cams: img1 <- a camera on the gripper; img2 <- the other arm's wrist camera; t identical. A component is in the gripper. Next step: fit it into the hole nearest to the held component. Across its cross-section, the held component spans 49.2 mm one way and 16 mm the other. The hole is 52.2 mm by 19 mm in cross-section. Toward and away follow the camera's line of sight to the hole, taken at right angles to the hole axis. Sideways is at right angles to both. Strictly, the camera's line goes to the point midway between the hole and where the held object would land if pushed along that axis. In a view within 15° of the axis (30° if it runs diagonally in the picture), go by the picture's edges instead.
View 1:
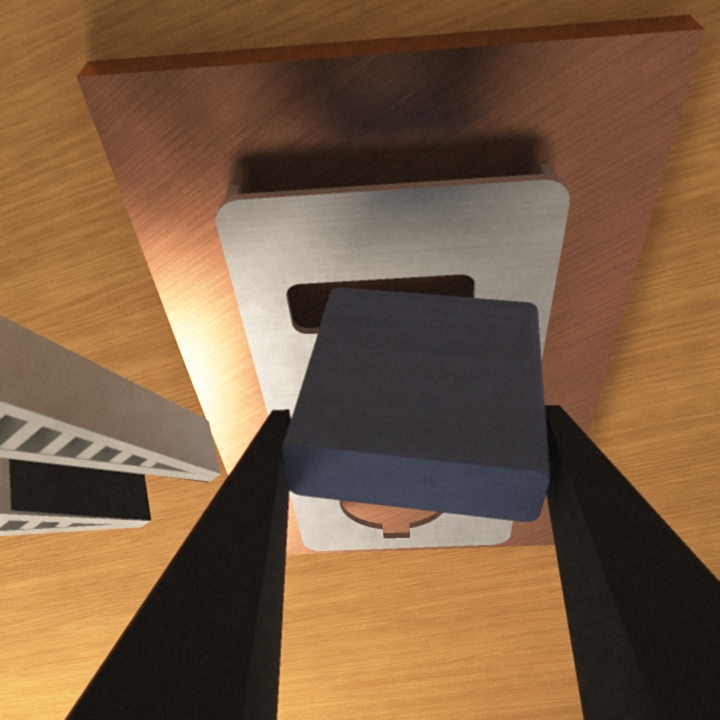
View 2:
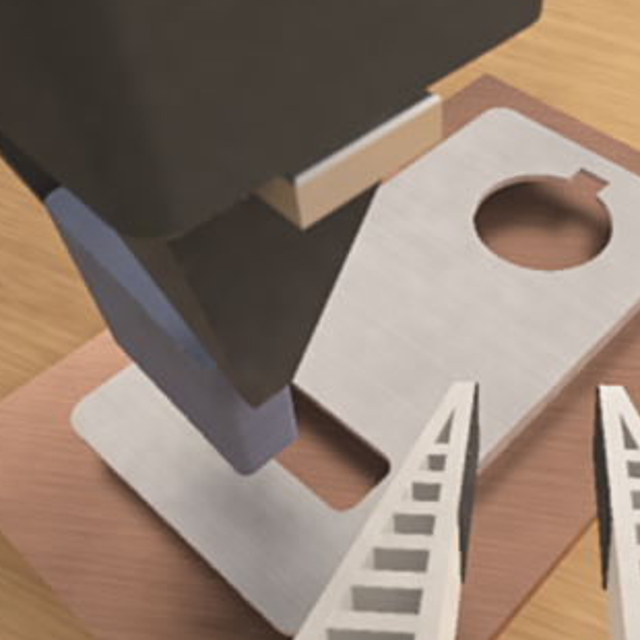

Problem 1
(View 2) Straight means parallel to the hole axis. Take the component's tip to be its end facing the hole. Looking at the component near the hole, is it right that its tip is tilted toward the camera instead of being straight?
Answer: No
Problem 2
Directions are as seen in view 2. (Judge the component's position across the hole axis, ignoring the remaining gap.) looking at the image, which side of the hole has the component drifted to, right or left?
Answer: left
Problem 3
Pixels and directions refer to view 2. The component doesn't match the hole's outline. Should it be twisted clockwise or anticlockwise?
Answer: anticlockwise
